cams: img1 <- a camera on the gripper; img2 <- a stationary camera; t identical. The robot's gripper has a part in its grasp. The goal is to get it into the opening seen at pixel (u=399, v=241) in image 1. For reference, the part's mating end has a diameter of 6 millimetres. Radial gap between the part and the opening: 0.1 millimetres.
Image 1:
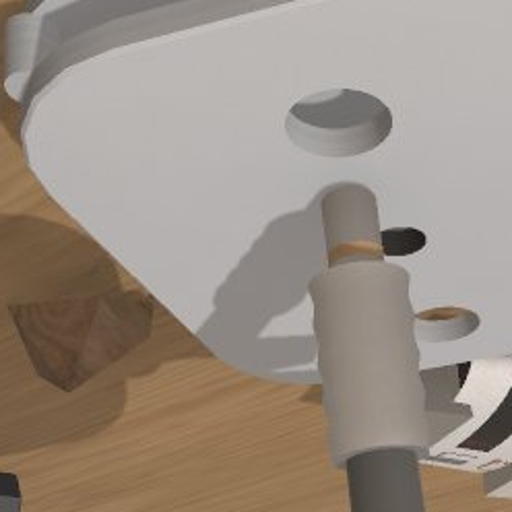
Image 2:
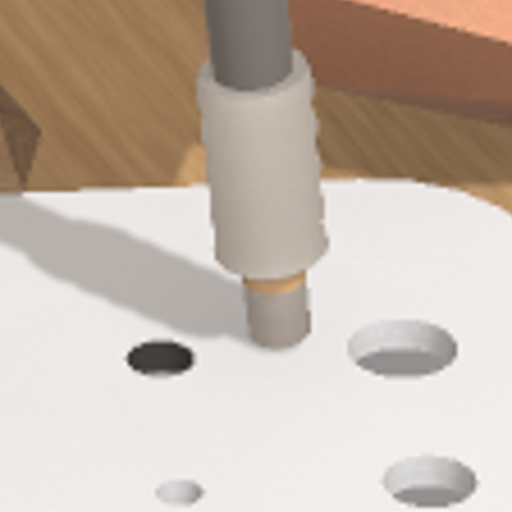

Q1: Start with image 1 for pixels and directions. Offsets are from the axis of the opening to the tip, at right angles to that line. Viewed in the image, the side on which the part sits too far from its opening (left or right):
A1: Left
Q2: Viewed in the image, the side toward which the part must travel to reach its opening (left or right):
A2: Right
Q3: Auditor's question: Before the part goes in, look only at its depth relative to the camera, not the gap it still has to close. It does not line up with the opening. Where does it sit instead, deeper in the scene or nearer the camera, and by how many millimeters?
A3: Nearer the camera, 10.7 mm
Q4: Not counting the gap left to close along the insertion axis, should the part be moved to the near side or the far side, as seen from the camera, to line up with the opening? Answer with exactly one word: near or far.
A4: far
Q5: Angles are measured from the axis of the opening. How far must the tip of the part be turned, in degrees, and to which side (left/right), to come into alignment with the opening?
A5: 3 degrees, right
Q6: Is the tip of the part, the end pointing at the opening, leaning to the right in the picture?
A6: No
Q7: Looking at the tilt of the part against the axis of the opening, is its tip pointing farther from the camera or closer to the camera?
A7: closer
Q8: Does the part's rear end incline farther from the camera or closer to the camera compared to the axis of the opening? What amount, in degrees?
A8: farther, 5°
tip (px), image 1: (348, 199)
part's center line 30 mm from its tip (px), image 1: (382, 469)
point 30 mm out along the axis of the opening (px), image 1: (420, 485)
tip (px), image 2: (280, 332)
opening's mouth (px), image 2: (160, 358)
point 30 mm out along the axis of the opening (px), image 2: (159, 78)
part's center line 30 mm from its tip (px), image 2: (251, 58)
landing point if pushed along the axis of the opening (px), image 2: (280, 338)
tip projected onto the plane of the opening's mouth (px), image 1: (347, 193)
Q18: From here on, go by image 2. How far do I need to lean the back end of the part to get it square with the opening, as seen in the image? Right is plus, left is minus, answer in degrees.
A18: 6°
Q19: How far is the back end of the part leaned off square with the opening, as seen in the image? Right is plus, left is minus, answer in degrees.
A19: -6°
